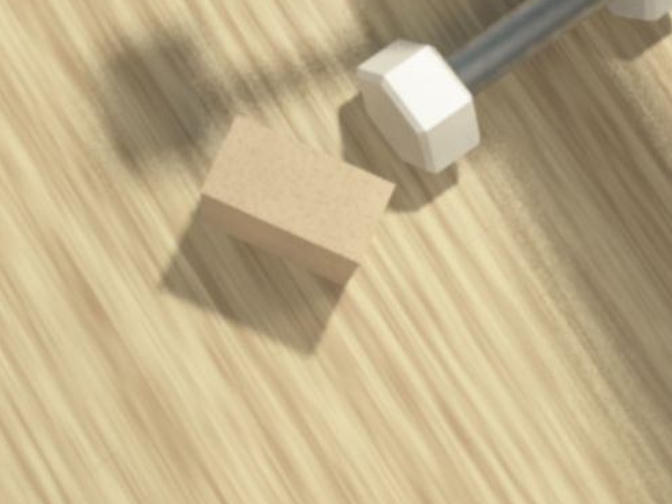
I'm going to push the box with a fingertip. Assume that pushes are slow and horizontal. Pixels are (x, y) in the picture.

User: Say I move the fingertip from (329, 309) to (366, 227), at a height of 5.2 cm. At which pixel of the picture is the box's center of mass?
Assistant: (293, 204)

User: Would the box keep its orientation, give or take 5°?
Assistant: No.
